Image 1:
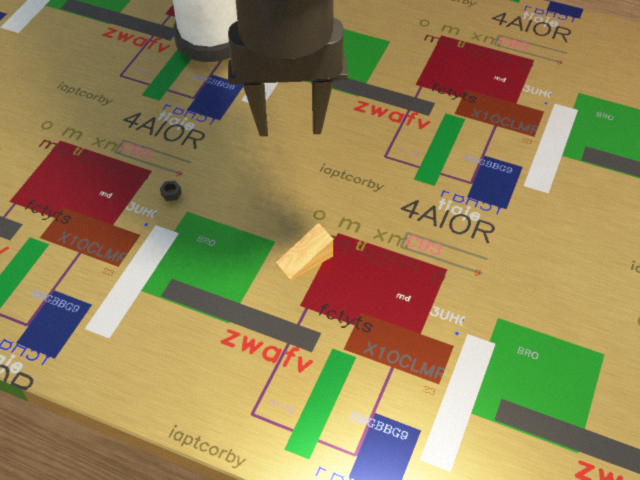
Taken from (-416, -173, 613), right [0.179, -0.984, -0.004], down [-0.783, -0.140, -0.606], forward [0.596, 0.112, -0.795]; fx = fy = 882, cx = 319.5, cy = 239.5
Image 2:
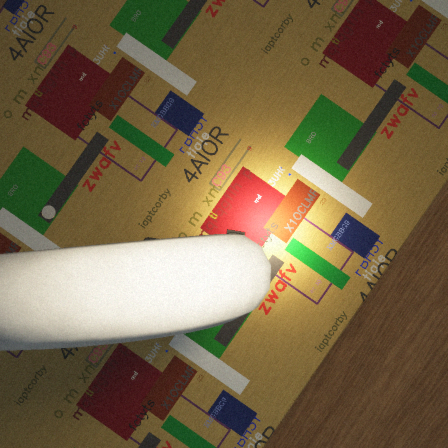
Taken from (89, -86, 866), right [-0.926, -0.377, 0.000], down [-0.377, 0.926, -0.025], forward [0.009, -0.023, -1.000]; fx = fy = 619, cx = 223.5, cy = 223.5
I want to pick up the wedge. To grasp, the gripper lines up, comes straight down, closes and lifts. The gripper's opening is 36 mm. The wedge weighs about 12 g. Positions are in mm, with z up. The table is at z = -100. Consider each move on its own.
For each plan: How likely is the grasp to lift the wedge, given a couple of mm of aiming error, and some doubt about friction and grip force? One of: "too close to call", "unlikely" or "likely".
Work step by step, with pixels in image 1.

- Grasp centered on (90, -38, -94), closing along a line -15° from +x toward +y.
Open fingertips: (273, 267) and (289, 240)
Their height above the table: 6 mm
Way in: clear.
The fingers overlap it by 2 mm from their tips.
They meet a corner or a slope.
That's too steep for friction to hold.
Answer: unlikely

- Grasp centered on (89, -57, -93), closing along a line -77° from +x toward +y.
Open fingertips: (281, 257) and (317, 256)
Their height above the table: 7 mm
Way in: a finger hits the wedge at (324, 242).
Answer: unlikely
